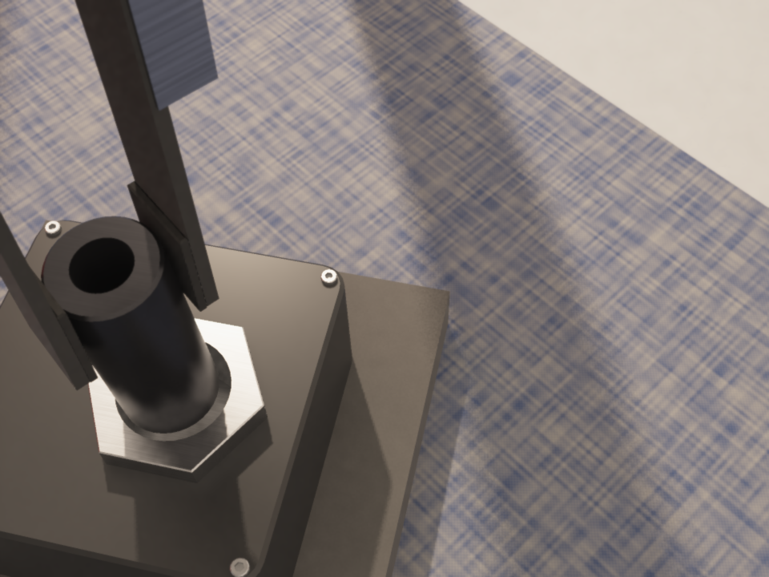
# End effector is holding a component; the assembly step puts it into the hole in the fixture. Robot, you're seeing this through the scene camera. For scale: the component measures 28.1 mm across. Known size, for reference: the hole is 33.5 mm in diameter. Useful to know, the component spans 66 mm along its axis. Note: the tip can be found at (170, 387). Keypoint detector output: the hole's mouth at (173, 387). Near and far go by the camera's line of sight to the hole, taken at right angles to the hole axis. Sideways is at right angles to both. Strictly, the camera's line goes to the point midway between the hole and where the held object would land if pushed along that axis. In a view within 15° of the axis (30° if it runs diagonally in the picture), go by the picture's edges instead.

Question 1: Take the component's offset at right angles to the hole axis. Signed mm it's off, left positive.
1 mm
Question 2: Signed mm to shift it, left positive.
-1 mm
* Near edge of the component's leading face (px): (188, 427)
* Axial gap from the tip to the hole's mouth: 2 mm
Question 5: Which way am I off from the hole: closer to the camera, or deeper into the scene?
Closer to the camera.
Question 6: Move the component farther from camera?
Yes
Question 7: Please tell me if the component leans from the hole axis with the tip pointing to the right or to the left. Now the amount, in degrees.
2° right
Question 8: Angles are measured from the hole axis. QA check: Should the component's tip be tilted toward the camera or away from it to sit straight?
The tip should be tilted 2° toward the camera.
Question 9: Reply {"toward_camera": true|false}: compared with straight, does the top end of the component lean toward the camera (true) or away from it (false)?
{"toward_camera": true}
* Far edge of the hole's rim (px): (153, 342)
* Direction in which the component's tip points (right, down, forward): [0.05, 0.50, 0.86]
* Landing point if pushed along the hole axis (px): (171, 390)
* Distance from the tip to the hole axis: 1 mm
